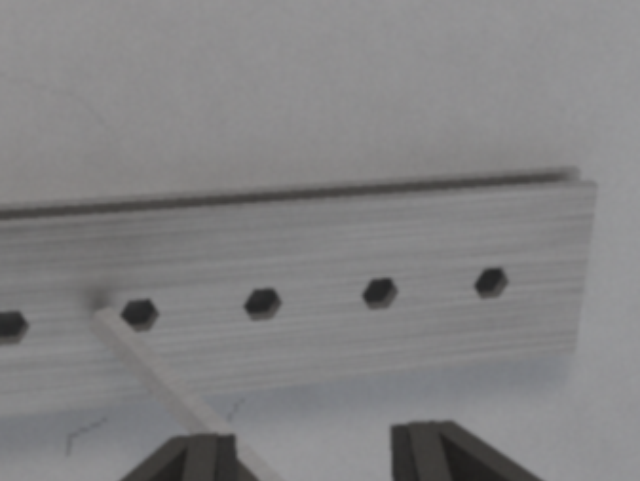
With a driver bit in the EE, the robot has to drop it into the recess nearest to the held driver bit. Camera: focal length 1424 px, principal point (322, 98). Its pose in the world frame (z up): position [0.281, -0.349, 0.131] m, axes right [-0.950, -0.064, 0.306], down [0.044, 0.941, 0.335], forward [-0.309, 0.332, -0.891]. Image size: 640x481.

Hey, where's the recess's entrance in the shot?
(139, 316)
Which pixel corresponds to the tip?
(102, 320)
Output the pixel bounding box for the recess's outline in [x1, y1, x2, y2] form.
[119, 298, 158, 333]
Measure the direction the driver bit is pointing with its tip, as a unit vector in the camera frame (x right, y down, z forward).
[-0.58, -0.37, 0.72]
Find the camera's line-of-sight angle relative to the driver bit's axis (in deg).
42 degrees
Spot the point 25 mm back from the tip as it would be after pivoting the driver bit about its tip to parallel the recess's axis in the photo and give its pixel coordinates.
(153, 465)
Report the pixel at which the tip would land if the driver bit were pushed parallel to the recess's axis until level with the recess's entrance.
(99, 313)
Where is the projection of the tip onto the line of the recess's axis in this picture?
(142, 323)
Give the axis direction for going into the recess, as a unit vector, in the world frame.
[0.00, 0.00, -1.00]
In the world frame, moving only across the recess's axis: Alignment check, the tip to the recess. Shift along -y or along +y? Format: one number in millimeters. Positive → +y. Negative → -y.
0.7
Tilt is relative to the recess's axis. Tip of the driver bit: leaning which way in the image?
Left
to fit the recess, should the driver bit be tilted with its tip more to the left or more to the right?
right
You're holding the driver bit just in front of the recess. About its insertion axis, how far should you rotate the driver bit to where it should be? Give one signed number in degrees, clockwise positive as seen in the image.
+6°
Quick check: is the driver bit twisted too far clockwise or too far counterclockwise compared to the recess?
counterclockwise
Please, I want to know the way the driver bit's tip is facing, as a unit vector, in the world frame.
[0.31, -0.07, -0.95]
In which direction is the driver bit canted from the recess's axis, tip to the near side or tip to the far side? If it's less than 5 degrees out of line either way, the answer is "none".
Near side
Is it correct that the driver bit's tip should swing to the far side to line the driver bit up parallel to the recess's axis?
Yes
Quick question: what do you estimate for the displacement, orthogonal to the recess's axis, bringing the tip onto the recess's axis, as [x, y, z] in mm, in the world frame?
[-3.9, 0.7, 0.0]
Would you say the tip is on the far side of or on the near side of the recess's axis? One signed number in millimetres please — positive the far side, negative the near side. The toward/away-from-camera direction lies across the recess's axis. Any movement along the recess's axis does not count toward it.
-2.0
